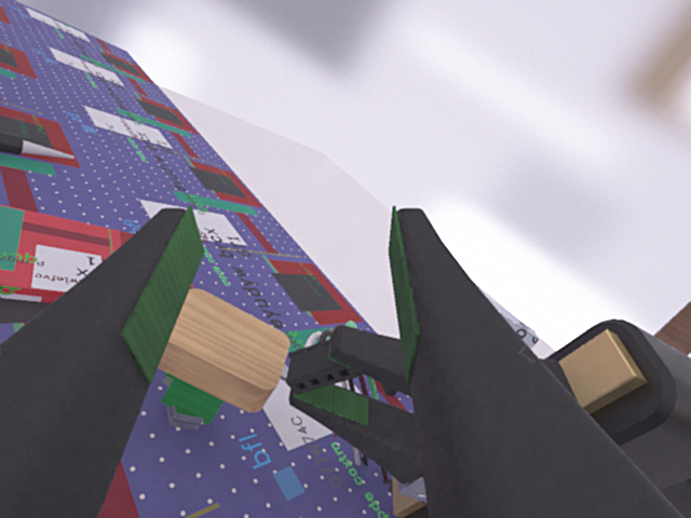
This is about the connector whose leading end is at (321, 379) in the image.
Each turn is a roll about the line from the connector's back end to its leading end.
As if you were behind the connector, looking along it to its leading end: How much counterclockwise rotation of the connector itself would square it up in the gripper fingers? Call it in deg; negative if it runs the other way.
-31
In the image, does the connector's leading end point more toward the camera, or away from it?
Toward
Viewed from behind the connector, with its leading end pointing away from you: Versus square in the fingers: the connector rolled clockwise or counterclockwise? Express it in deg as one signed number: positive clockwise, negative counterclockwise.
-31
